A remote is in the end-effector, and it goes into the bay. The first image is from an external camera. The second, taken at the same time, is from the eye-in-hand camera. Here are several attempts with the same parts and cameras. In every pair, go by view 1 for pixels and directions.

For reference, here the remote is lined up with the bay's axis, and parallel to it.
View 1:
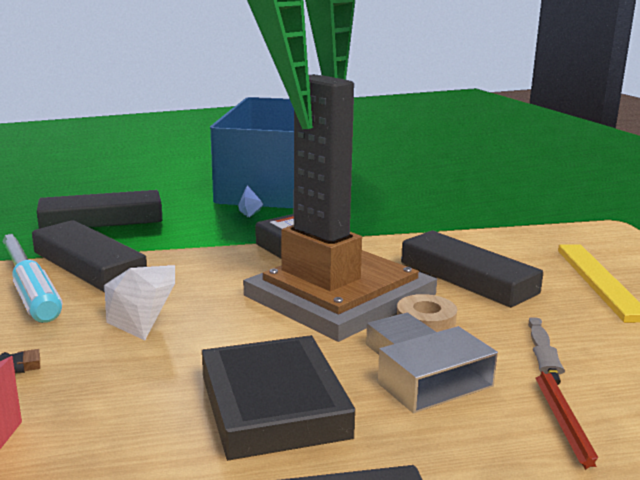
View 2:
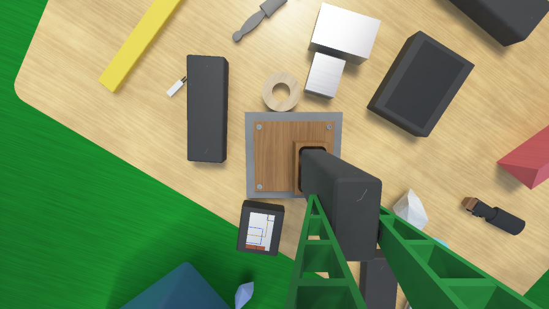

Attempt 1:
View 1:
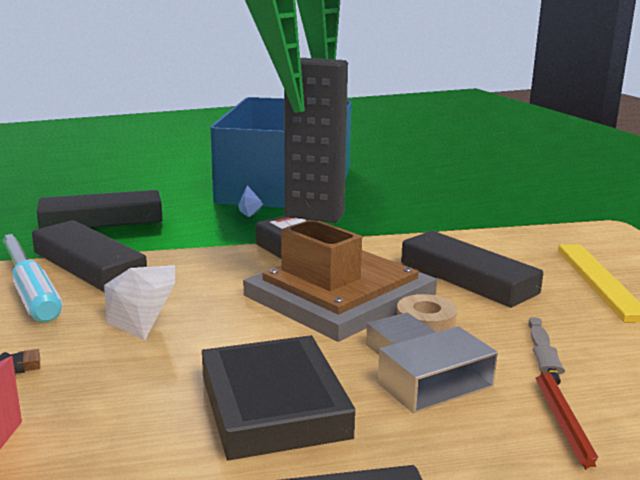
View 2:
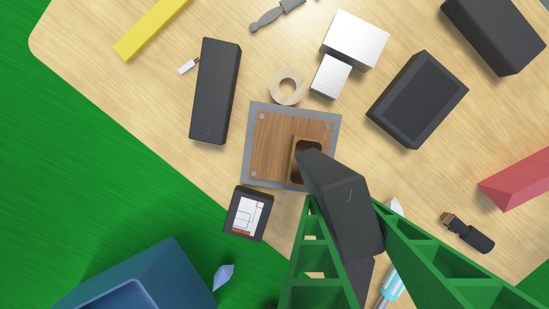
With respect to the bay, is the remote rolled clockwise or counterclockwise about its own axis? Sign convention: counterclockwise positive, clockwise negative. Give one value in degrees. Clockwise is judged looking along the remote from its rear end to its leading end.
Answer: 28.8

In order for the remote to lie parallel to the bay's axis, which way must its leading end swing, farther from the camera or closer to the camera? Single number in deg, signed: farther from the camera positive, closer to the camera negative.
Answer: 0.0

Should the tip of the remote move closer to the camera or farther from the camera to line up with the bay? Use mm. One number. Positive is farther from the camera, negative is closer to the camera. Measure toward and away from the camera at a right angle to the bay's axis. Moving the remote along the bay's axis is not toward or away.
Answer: 0.0
